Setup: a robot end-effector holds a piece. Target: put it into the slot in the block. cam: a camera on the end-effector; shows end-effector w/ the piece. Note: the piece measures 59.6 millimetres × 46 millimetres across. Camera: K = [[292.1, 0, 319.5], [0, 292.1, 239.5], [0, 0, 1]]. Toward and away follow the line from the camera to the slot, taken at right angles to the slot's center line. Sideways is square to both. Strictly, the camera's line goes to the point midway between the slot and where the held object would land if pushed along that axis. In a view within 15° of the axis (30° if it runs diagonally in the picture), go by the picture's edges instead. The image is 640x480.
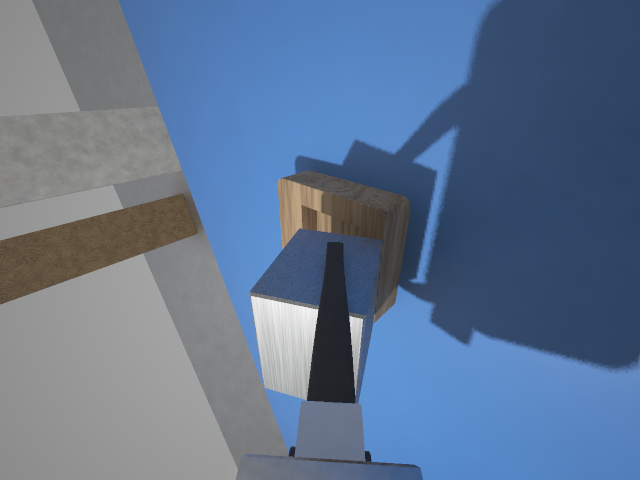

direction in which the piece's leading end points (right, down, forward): [0.29, -0.47, 0.83]
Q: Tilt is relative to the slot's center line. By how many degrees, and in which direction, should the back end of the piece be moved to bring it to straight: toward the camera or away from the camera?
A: 19.1°, away from the camera
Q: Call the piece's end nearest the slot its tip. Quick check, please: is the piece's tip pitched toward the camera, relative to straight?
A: No
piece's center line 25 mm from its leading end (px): x=327, y=305
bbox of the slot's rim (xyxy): [301, 204, 360, 310]
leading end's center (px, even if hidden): x=338, y=277
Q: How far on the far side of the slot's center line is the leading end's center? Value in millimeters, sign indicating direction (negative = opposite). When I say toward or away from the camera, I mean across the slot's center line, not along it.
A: -17.8
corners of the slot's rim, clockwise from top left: x=301, y=204, x=360, y=227, x=354, y=310, x=304, y=280
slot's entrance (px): x=328, y=258
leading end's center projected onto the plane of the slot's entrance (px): x=354, y=266
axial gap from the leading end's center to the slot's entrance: 15.7 mm
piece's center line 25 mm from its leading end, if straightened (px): x=308, y=298
